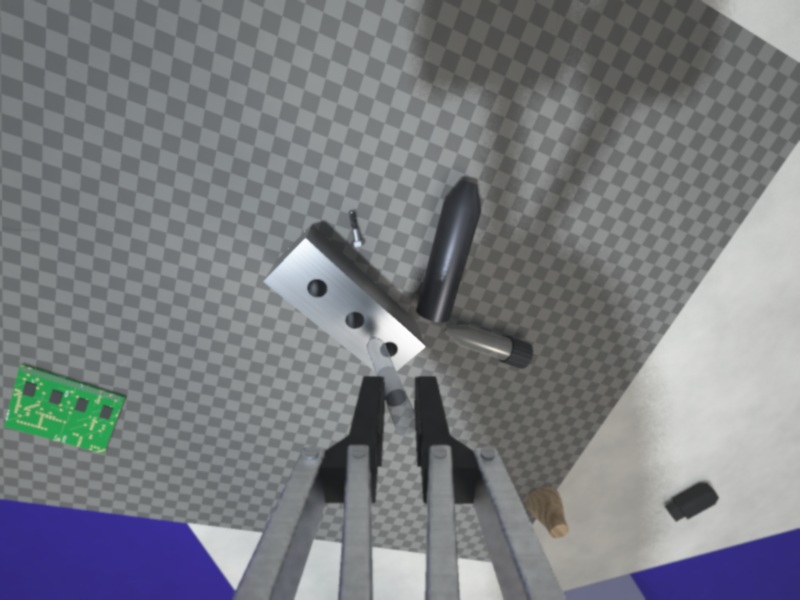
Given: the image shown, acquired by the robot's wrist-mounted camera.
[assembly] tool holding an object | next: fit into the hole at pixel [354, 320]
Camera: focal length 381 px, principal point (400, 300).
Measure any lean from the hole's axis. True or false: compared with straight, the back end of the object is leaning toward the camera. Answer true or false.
false

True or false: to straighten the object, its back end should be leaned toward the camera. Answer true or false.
true

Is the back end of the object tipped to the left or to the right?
right

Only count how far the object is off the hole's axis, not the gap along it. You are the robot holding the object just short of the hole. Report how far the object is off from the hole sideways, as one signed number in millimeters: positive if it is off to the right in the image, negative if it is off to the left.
+9 mm

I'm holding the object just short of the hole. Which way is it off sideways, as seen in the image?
Right.

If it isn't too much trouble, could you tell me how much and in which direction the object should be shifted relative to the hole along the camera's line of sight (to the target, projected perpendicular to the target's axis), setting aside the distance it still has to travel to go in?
10 mm toward the camera

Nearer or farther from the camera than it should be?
farther

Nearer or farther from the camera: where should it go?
nearer
